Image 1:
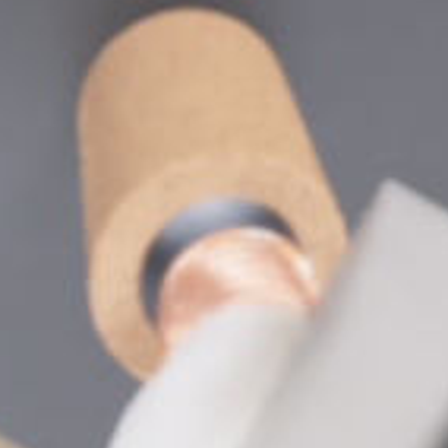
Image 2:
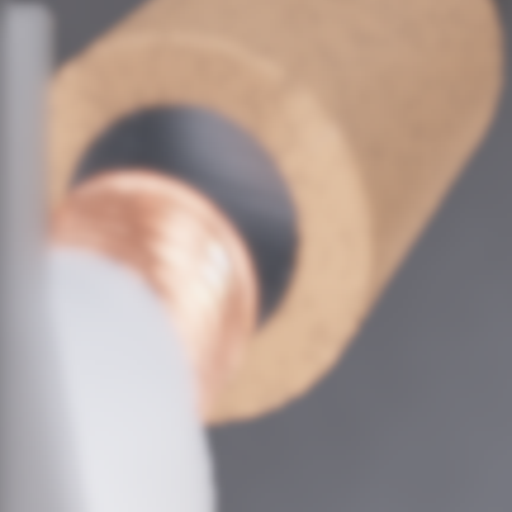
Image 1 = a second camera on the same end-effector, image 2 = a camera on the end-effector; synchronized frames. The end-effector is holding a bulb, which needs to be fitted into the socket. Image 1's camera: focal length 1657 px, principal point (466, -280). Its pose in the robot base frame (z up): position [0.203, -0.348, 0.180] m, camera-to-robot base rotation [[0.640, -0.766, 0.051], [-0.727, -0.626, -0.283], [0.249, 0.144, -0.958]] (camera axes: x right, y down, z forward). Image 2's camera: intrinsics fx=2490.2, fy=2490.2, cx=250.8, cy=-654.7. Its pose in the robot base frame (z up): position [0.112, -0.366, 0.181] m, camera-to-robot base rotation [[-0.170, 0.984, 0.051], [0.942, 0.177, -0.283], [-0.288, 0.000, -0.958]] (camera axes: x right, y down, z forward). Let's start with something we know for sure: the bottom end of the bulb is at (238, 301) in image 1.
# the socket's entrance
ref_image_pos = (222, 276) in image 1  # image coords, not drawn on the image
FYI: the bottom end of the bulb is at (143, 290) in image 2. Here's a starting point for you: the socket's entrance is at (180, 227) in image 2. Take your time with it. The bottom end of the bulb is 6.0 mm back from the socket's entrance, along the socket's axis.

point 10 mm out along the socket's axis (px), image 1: (237, 341)
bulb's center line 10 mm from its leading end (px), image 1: (248, 370)
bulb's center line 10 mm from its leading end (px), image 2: (79, 367)
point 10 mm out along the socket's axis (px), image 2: (115, 298)
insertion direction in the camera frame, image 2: [0.29, 0.00, 0.96]
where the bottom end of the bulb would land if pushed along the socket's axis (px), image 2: (181, 248)
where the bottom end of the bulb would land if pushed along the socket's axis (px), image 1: (229, 264)
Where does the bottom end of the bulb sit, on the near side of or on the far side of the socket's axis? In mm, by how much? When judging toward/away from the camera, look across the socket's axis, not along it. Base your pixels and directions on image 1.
0.8 mm to the near side
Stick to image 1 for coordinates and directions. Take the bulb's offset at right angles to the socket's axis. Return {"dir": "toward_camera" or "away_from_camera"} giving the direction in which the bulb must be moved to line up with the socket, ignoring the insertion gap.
{"dir": "away_from_camera"}
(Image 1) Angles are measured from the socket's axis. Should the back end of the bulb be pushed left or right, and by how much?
Right, 2°
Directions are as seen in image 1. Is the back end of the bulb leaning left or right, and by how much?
Left, 2°
